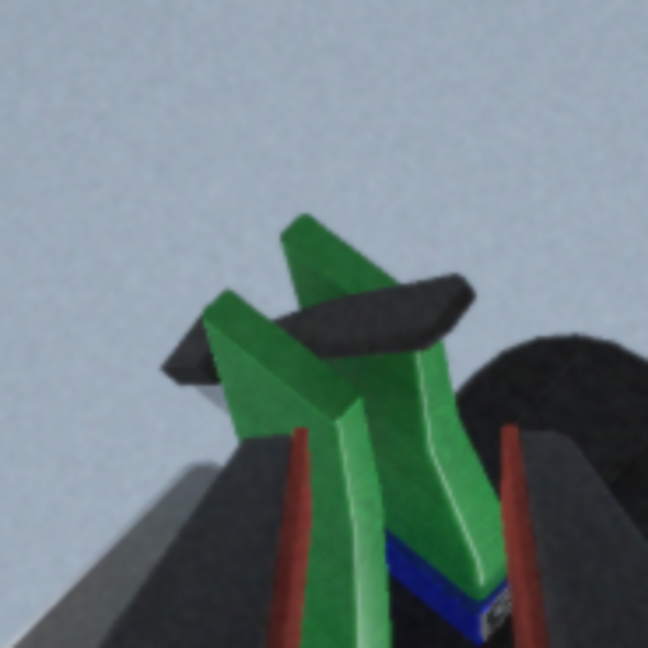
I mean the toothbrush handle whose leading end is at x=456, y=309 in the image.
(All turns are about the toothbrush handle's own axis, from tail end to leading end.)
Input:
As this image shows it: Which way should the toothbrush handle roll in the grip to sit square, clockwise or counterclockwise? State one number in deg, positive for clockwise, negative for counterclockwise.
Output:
8
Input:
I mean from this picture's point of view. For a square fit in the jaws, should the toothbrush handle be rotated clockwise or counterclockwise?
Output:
Clockwise
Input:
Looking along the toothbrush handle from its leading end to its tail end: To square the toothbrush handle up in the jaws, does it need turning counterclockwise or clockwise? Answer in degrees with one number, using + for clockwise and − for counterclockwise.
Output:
8
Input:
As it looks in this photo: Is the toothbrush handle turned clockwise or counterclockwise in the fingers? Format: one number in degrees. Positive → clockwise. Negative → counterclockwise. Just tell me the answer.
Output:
-8
